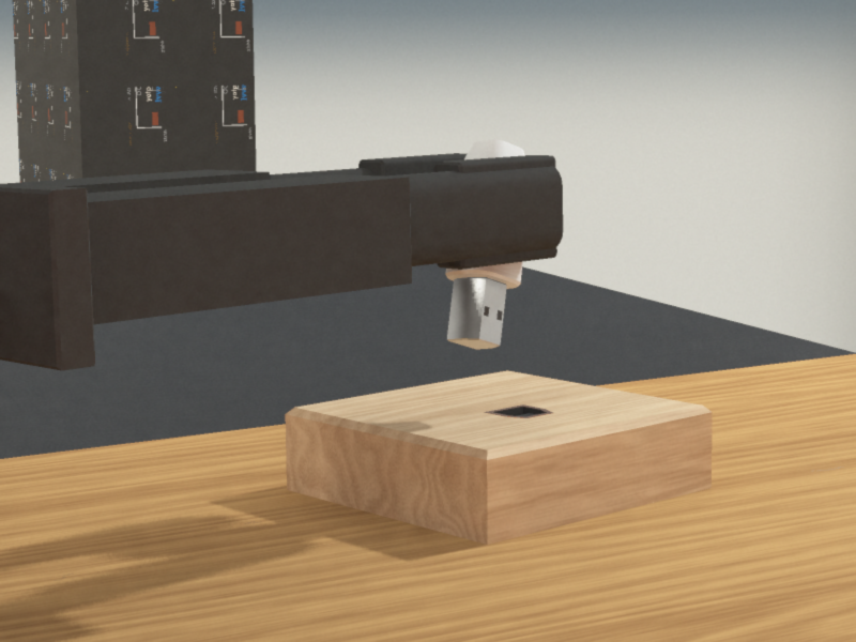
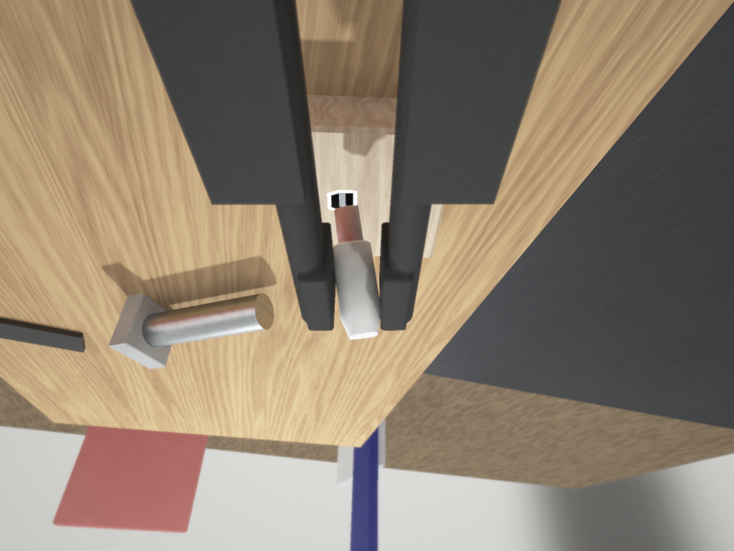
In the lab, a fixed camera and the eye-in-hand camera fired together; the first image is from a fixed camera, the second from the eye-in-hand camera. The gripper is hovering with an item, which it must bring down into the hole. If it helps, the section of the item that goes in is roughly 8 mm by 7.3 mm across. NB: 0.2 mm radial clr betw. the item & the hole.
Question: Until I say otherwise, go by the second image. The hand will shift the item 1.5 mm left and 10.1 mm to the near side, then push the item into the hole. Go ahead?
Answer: No. That move goes the wrong way. Swing the item's back end 11° left and 18° to the near side, pivoting on its tip. Move the item 1.5 mm left and 10.1 mm to the far side. Then guide it straight in.
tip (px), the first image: (475, 344)
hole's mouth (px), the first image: (521, 412)
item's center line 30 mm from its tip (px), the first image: (493, 189)
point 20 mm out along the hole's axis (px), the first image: (521, 308)
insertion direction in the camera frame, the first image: [0.01, 0.99, 0.15]
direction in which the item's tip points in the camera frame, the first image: [-0.11, 0.97, -0.19]
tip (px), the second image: (346, 211)
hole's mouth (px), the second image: (342, 201)
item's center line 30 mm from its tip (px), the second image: (359, 306)
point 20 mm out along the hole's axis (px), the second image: (339, 247)
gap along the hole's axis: 14.0 mm
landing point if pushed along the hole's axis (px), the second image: (348, 179)
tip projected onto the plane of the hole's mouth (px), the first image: (475, 417)

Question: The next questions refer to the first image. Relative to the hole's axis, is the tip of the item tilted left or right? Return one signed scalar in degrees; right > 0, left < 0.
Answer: -6
